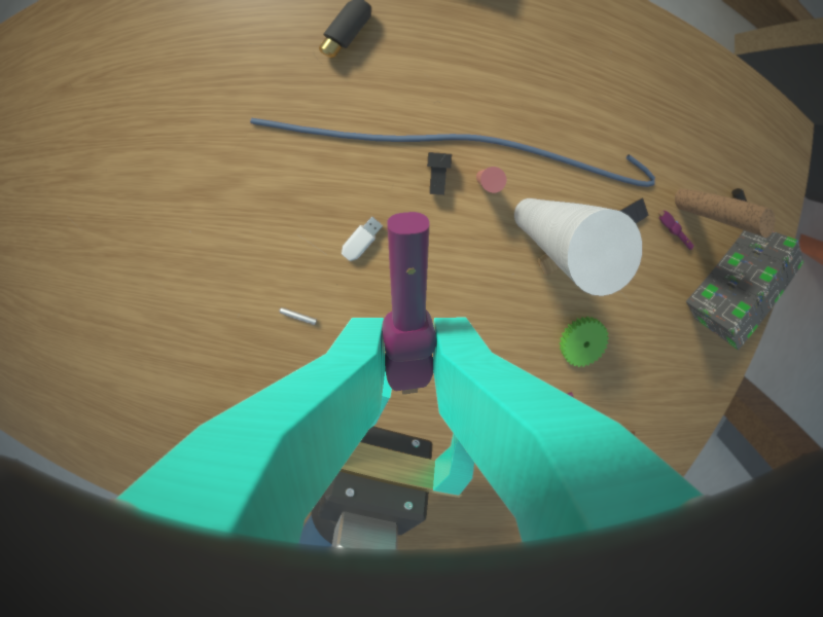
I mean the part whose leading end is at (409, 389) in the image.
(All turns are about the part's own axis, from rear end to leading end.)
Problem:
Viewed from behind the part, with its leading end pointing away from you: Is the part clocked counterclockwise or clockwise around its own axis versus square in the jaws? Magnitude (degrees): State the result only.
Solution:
8° counterclockwise

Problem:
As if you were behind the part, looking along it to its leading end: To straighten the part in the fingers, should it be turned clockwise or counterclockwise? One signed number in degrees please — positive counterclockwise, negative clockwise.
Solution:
-8

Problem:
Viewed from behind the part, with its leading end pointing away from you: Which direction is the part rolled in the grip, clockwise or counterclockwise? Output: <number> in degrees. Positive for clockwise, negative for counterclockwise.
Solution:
-8
